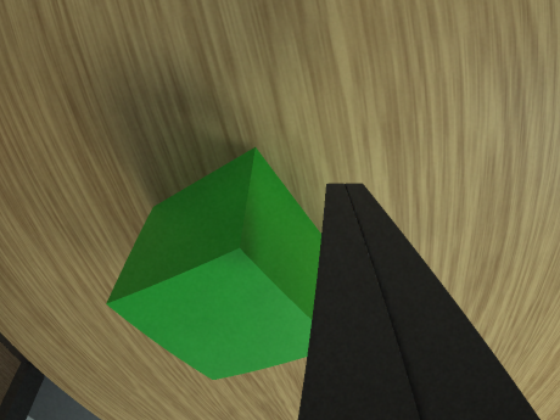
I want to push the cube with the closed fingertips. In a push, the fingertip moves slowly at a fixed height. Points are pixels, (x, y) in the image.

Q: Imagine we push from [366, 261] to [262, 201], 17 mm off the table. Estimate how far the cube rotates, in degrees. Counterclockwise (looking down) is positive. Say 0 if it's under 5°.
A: 36
